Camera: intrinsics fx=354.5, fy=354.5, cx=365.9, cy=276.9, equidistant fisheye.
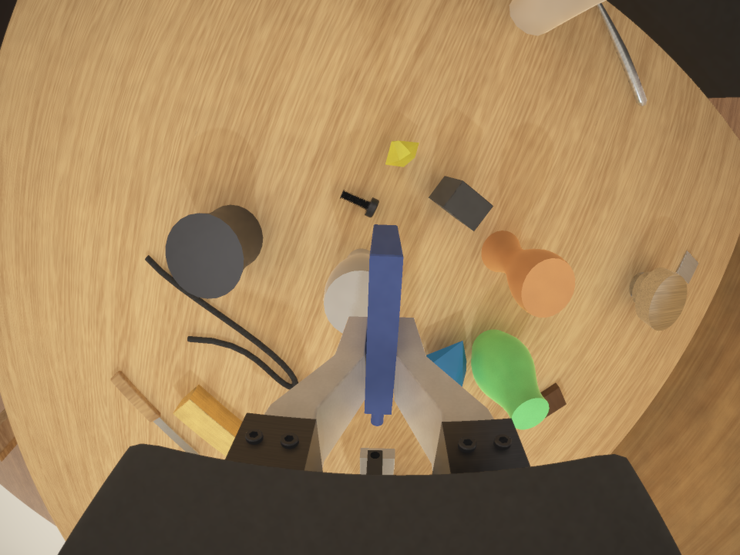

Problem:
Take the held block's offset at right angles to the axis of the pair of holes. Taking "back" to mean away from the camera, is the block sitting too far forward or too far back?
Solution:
too far back
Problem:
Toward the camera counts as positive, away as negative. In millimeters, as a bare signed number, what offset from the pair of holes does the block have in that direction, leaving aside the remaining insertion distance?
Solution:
-8.0
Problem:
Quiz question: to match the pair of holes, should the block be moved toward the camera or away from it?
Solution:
Toward it
